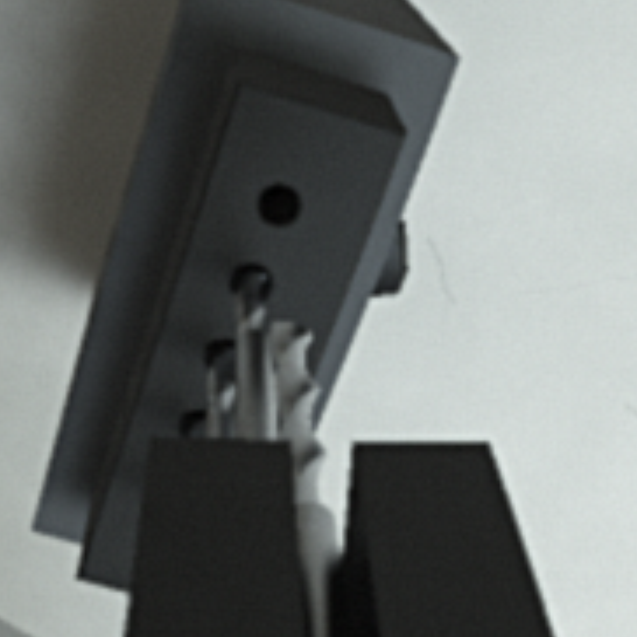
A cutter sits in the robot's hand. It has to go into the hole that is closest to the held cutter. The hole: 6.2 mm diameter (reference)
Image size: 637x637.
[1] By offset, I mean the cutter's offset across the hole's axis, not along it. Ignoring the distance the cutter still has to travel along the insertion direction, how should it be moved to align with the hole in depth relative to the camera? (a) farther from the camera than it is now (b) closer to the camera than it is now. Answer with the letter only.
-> b
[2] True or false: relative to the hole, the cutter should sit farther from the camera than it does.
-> False
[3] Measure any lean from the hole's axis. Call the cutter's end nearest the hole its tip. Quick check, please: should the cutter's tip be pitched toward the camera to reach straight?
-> No
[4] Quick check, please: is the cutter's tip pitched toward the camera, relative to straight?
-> Yes
